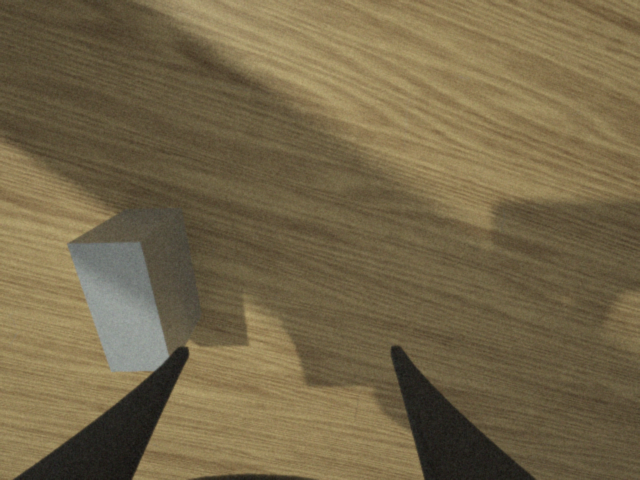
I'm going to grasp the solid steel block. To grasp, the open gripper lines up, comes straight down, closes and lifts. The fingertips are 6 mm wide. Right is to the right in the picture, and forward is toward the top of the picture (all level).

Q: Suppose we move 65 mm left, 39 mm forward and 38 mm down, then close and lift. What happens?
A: It's held firmly, and lifts cleanly.
